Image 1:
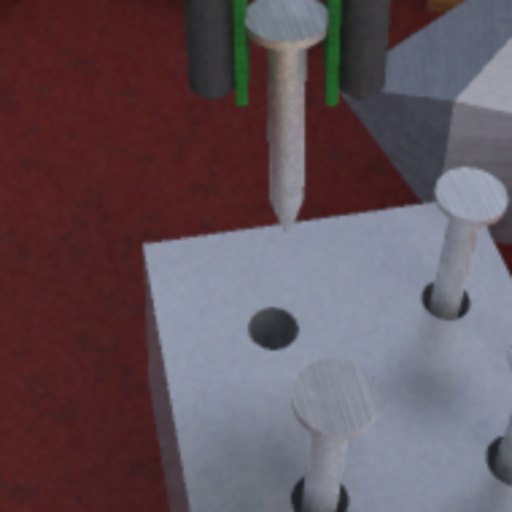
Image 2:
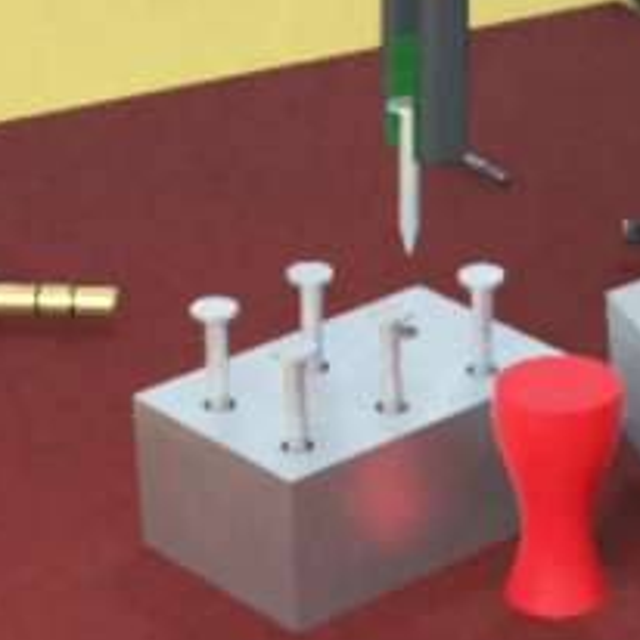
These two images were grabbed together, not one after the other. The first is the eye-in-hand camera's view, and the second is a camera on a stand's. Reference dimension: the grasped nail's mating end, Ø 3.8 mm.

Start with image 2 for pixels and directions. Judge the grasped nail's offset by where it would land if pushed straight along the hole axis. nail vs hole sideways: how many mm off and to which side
1.4 mm, right
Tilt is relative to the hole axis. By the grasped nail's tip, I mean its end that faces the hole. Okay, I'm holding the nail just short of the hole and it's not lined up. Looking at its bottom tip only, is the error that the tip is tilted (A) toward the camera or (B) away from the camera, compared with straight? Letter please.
A
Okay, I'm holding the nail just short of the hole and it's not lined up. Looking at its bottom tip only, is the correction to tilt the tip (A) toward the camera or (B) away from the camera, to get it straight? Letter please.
B
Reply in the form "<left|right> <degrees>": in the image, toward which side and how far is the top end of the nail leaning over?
right 2
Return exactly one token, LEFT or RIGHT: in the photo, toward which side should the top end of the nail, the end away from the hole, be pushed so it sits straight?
LEFT
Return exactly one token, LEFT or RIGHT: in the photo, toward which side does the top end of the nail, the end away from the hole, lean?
RIGHT
